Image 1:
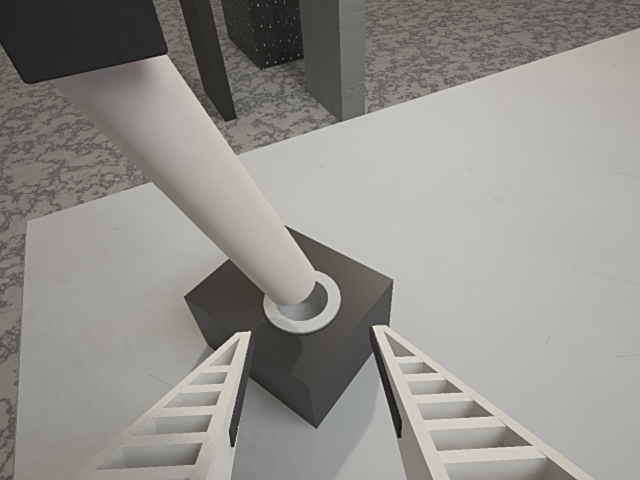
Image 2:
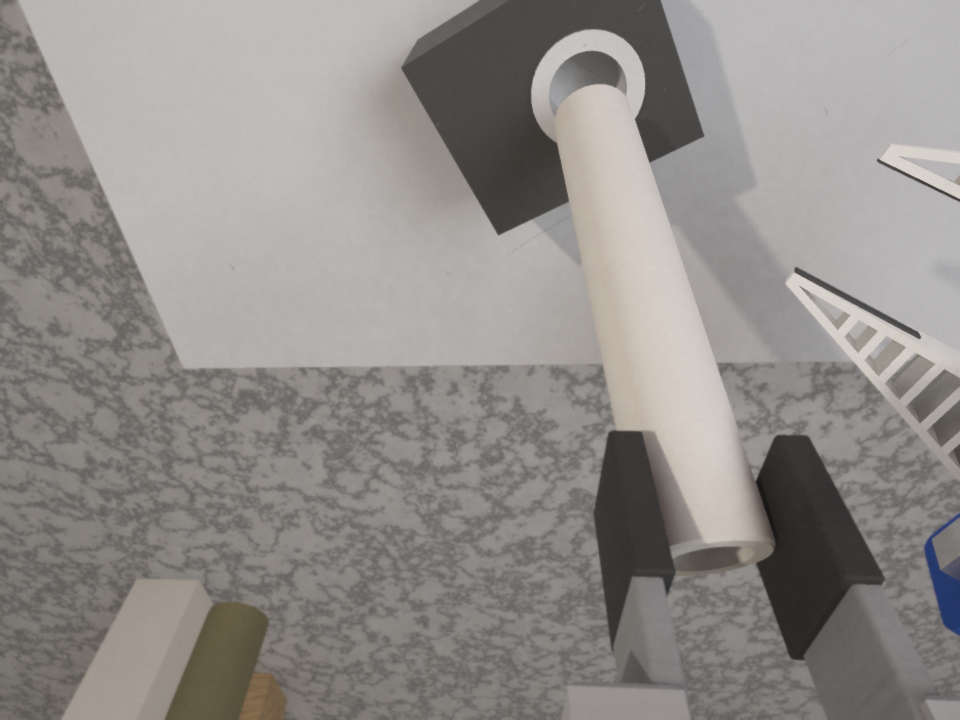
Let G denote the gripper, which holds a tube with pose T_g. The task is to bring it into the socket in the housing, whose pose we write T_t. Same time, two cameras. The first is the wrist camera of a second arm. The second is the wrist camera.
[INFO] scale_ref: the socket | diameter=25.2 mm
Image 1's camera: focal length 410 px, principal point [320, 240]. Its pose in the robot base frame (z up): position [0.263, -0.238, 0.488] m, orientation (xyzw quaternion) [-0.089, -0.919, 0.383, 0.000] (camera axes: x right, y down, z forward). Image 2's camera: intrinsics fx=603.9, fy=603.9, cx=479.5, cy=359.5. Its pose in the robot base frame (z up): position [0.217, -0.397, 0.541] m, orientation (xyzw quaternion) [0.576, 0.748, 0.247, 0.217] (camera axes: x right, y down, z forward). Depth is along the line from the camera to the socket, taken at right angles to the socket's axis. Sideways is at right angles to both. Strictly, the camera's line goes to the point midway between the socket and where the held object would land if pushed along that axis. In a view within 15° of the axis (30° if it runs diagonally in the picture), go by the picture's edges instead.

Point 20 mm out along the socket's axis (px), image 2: [594, 111]
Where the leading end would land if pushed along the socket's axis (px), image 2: [587, 105]
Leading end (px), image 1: [290, 281]
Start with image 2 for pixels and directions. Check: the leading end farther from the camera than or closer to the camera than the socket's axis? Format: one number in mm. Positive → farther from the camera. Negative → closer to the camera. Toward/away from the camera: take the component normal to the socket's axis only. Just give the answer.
3.6
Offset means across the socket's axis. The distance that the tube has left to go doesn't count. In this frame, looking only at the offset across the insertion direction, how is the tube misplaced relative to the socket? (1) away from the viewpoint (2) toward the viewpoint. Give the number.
1
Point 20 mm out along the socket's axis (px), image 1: [297, 271]
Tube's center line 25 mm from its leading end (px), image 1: [268, 254]
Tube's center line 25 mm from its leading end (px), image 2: [606, 172]
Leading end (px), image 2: [592, 120]
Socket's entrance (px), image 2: [587, 93]
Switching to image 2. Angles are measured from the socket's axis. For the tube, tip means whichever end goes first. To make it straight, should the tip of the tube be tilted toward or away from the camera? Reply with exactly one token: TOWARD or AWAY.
AWAY
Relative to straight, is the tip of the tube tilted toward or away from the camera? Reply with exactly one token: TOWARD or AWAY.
TOWARD
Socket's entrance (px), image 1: [301, 298]
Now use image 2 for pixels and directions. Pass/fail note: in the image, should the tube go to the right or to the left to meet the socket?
To the right
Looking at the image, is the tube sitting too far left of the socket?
Yes
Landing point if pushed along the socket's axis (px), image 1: [294, 302]
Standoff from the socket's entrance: 15.4 mm
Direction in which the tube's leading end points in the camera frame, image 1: [0.30, 0.51, 0.80]
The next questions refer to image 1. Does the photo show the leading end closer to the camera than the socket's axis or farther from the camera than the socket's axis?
Closer
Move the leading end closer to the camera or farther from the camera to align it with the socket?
Farther
